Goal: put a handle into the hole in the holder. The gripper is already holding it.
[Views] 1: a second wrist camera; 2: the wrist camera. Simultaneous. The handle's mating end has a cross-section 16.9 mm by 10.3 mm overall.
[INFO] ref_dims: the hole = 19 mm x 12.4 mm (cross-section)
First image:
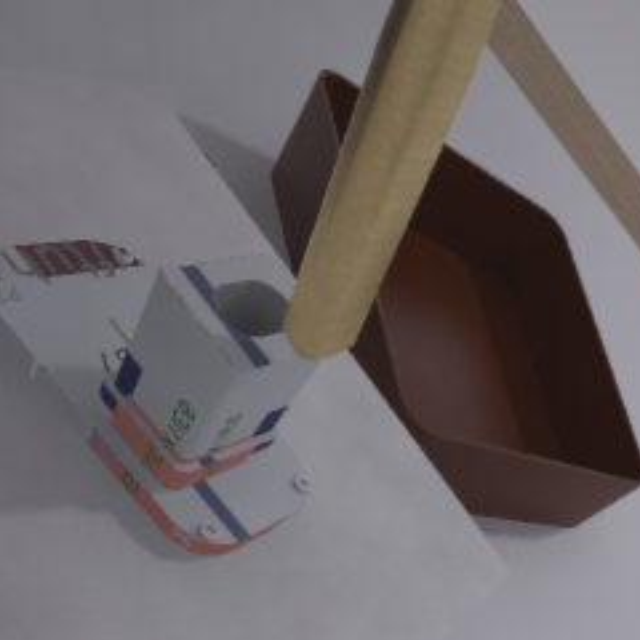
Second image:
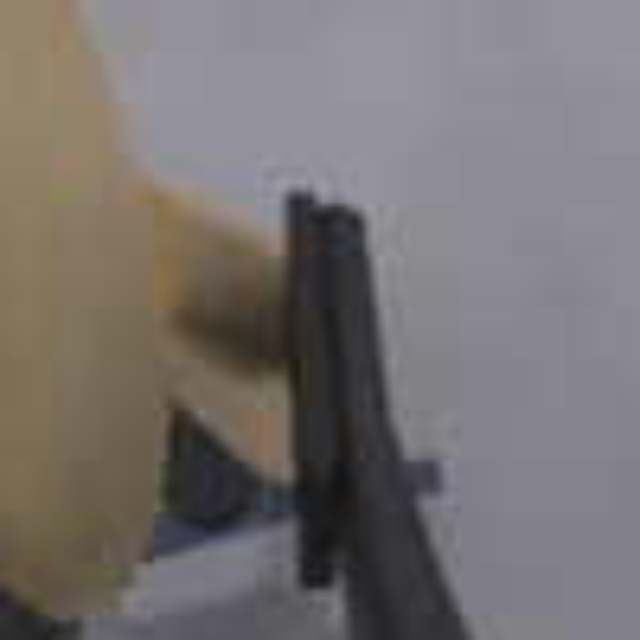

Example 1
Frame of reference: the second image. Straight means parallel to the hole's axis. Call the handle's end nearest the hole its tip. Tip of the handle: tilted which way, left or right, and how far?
11° to the right
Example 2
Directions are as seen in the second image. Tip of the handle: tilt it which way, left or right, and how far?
11° to the left
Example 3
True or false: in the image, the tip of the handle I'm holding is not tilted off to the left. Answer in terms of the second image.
True
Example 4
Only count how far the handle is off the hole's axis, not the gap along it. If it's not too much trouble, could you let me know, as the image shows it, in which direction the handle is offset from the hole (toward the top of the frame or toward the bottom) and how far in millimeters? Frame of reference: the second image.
Toward the top of the frame, 2.1 mm
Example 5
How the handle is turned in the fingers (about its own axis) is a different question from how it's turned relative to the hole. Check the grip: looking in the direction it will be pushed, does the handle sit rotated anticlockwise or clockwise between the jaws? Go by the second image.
It sits rotated anticlockwise between the jaws.
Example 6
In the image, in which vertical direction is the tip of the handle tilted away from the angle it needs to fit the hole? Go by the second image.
Up
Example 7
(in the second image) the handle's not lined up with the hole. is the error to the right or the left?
to the right
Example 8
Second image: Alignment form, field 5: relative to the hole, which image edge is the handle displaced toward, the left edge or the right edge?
Right edge
